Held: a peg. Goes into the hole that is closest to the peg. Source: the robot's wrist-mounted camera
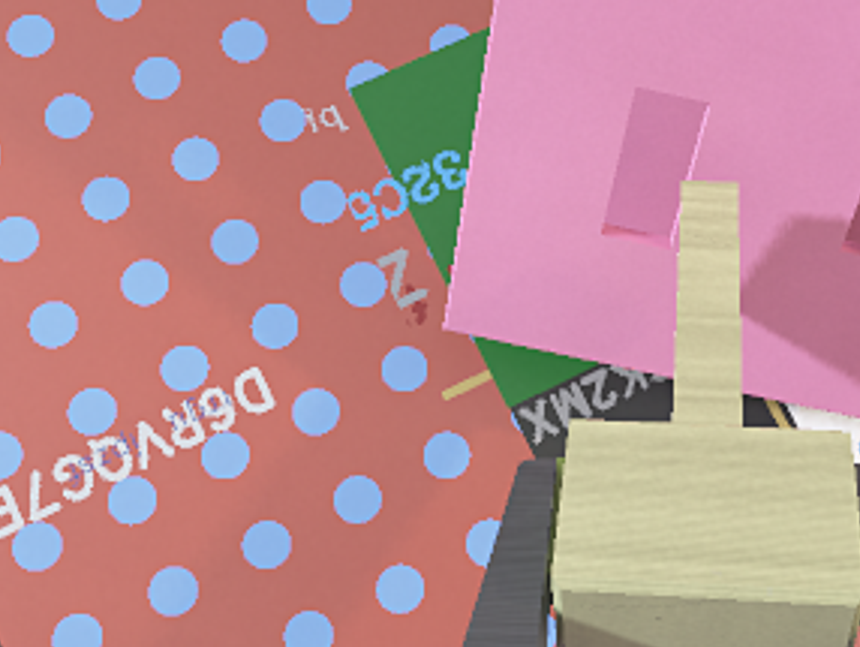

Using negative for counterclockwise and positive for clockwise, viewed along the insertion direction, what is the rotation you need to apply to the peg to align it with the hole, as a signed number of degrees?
+11.8°
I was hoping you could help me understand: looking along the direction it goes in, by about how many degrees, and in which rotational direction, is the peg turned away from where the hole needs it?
11.8° counterclockwise
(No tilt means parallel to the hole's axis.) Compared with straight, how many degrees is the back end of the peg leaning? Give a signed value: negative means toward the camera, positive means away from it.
+10.1°
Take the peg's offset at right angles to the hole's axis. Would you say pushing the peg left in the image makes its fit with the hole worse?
No
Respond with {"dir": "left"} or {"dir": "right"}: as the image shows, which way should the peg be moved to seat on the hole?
{"dir": "left"}
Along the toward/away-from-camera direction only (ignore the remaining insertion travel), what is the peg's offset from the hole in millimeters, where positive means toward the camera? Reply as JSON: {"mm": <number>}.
{"mm": -7.9}
